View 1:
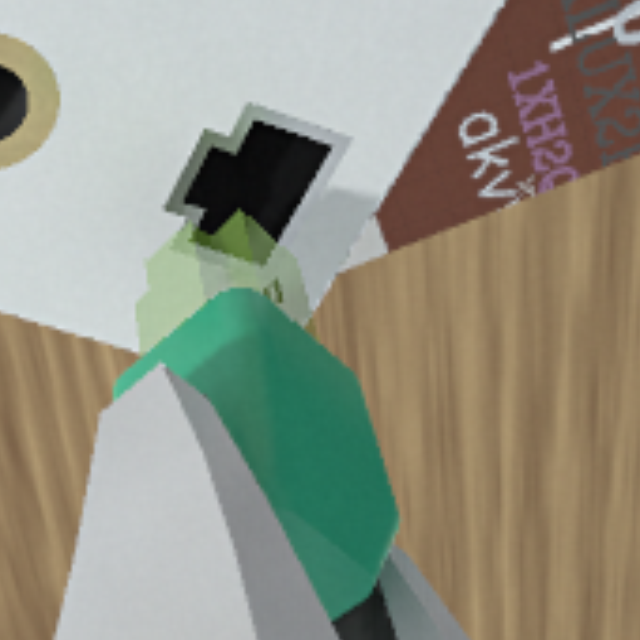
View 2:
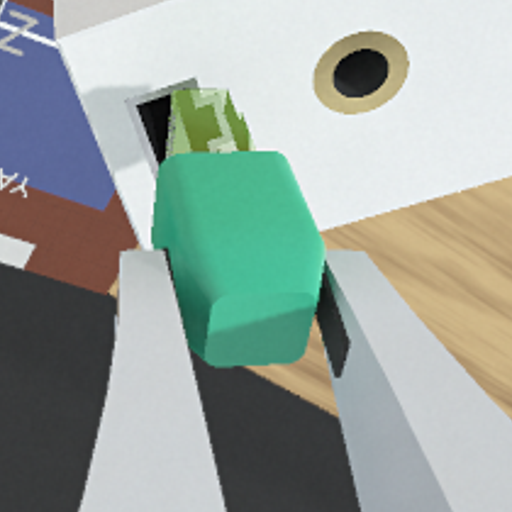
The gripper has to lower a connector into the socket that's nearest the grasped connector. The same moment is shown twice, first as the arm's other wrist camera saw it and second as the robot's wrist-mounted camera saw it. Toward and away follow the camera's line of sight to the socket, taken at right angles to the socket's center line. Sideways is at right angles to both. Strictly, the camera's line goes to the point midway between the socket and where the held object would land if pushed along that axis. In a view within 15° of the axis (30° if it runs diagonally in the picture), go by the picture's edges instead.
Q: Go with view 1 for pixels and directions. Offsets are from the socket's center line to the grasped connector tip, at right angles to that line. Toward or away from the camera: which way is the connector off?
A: Away from the camera
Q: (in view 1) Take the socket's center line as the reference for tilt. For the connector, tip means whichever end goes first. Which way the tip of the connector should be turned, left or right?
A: It should be turned to the left.
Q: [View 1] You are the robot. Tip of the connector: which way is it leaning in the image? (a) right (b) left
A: a
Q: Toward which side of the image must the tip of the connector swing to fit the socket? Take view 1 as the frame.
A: Left
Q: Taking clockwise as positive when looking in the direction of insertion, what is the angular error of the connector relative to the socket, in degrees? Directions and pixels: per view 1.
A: 22°
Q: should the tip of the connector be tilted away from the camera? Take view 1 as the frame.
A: no
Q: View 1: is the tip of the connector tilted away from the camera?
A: yes
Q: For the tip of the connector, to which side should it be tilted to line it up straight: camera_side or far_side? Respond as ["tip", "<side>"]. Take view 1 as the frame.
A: ["tip", "camera_side"]
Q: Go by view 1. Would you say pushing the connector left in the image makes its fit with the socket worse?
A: Yes
